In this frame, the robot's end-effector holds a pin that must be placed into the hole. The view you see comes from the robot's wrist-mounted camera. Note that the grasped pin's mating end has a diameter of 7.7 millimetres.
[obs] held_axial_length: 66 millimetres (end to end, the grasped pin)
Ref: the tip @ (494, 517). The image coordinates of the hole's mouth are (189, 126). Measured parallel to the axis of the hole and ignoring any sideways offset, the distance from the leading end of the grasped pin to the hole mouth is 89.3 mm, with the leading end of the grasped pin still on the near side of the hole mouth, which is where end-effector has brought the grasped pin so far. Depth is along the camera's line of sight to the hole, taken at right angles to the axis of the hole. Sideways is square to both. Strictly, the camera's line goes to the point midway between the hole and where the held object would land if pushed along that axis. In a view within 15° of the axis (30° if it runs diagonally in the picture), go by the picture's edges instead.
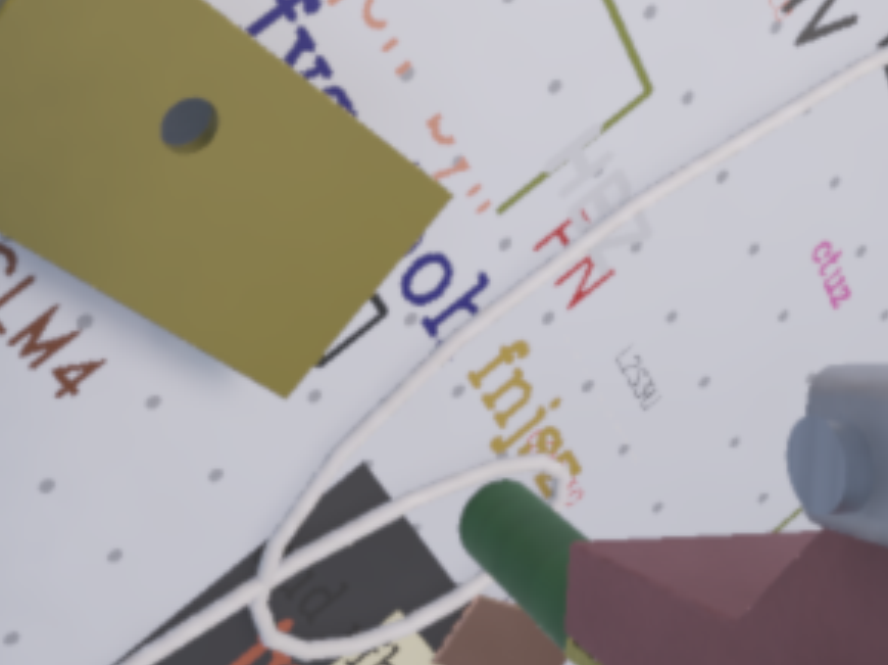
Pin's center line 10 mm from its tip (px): (550, 569)
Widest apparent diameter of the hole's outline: 63 px
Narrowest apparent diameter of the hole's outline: 52 px
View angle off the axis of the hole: 33.2°
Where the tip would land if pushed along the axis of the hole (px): (146, 104)
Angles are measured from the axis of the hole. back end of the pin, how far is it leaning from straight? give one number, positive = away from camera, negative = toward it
-16.1°
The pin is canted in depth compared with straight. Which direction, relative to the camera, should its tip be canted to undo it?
Toward the camera
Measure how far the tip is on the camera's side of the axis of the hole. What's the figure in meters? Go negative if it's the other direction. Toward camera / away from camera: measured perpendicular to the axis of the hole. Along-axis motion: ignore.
0.0073
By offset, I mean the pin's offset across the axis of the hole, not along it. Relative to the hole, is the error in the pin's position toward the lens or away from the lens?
Toward the lens
